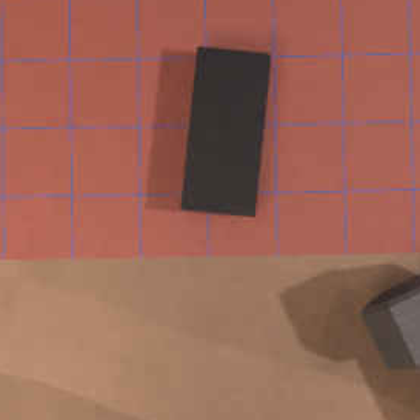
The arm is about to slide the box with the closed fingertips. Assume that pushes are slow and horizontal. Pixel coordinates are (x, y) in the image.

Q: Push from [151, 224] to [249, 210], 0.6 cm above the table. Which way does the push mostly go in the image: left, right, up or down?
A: right

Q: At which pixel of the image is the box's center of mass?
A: [226, 133]

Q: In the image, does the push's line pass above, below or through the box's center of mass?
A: Below it

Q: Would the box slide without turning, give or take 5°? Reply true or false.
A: false
